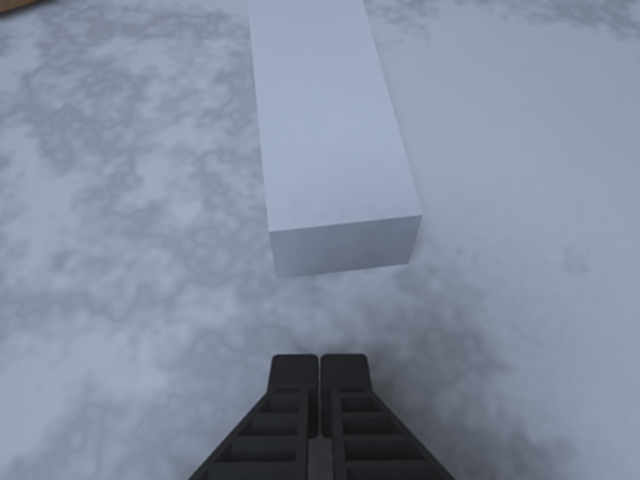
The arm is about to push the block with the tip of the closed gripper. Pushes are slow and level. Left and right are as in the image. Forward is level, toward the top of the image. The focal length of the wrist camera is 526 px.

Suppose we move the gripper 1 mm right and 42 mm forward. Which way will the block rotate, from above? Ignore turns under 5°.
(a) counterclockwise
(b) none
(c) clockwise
b
